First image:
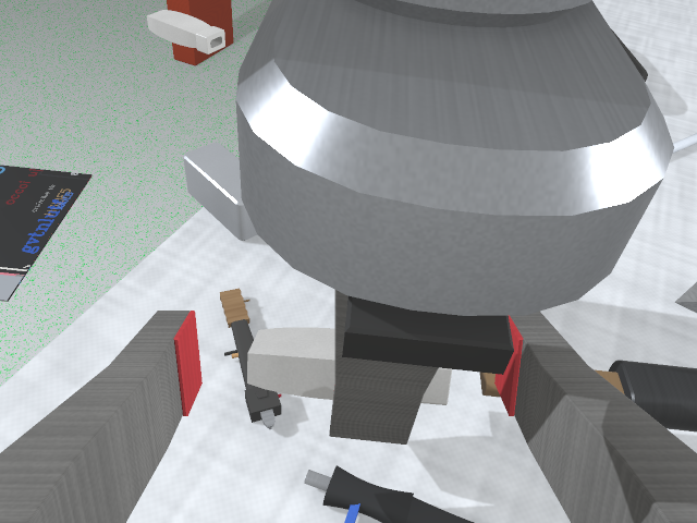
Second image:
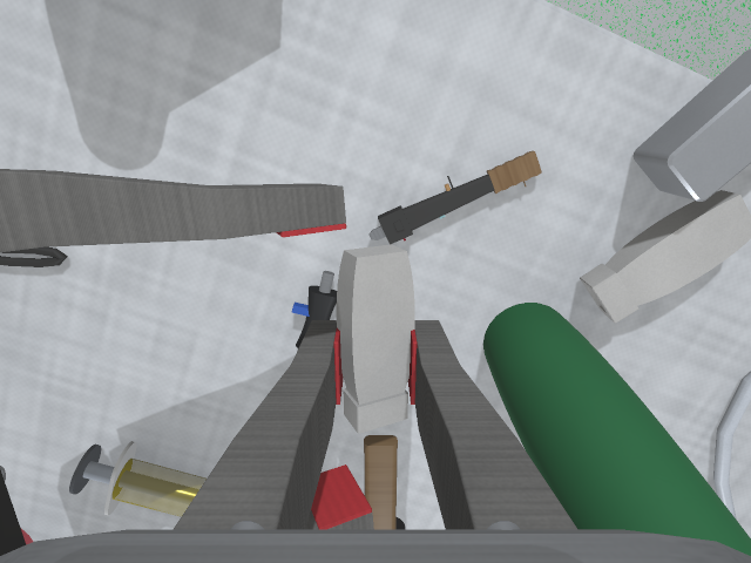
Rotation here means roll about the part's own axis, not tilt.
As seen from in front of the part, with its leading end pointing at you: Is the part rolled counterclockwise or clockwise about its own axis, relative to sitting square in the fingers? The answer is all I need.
Clockwise

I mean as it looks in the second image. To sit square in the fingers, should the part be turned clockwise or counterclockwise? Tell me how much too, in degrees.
Clockwise, 26.3 degrees
